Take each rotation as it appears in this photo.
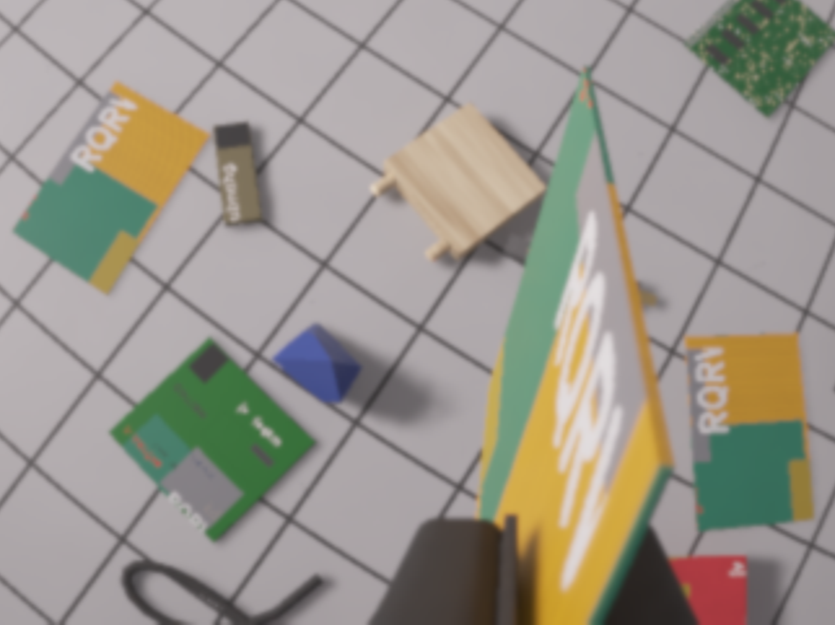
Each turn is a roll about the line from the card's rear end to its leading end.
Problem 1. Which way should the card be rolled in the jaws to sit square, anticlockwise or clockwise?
Anticlockwise
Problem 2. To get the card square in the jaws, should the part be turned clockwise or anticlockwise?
Anticlockwise
